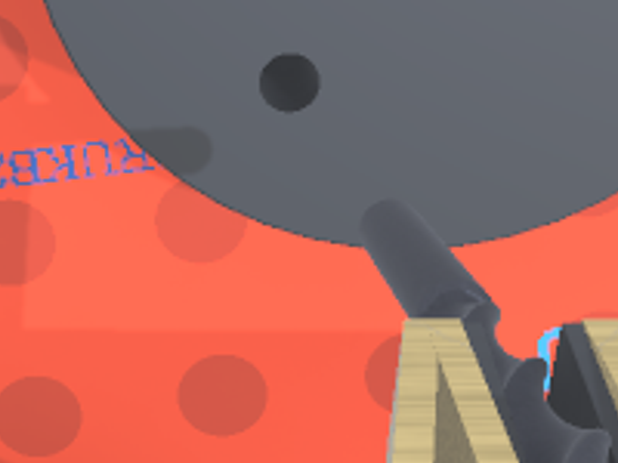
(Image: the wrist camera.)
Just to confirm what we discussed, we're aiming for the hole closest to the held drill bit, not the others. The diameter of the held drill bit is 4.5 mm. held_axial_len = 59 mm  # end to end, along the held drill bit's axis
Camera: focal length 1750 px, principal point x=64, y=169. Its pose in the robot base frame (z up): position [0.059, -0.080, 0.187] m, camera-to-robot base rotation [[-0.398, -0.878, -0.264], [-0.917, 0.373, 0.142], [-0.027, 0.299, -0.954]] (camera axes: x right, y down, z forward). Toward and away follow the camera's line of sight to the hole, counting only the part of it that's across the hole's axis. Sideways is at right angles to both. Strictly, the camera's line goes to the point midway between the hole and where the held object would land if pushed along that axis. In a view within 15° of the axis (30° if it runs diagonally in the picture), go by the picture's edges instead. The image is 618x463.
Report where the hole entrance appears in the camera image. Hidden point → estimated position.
x=289, y=83
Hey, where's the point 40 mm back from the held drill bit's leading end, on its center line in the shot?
x=507, y=386
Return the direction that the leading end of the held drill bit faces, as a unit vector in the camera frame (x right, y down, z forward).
[0.04, -0.16, 0.99]
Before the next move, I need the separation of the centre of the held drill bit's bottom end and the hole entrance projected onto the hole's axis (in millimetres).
42.4 mm
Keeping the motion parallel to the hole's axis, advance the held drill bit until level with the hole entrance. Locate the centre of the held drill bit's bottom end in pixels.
x=322, y=80
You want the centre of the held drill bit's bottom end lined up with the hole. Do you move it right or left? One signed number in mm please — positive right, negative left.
-2.9
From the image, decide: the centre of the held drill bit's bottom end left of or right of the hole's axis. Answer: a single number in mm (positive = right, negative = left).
2.9
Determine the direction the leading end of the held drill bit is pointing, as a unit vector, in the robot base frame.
[-0.14, 0.04, -0.99]
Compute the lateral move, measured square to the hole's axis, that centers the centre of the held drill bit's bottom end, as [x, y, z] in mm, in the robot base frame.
[0.9, 2.9, 0.0]
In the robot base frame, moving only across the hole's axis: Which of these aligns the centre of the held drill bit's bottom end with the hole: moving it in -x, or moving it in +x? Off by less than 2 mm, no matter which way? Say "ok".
ok
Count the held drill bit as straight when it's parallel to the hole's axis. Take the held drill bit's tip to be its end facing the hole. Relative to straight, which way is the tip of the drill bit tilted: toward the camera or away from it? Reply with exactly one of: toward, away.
away
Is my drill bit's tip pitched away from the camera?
Yes.
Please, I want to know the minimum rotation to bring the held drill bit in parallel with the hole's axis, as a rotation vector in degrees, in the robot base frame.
[-3, -8, 0]
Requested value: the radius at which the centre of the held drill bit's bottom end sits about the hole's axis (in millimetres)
3.1 mm
